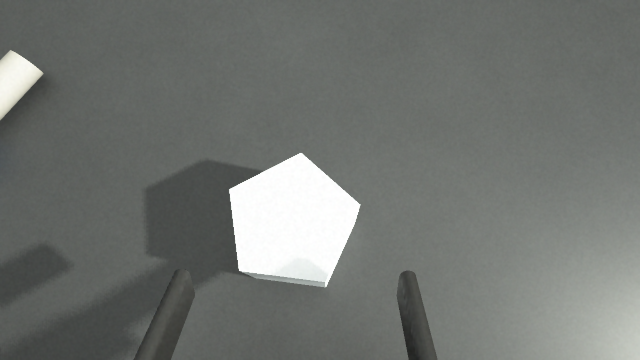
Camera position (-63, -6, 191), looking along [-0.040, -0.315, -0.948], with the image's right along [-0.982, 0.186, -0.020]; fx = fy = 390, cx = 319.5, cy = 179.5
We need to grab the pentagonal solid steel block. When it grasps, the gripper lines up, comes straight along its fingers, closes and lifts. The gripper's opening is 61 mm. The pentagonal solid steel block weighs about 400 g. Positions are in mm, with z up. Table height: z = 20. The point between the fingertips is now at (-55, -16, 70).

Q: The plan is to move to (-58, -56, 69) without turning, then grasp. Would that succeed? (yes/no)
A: no

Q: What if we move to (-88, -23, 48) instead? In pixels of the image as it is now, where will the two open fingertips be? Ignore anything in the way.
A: (302, 248) and (470, 250)

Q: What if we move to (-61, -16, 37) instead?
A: (238, 284) and (398, 285)

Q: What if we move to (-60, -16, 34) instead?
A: (238, 285) and (395, 286)

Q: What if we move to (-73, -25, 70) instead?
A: (249, 238) and (446, 239)
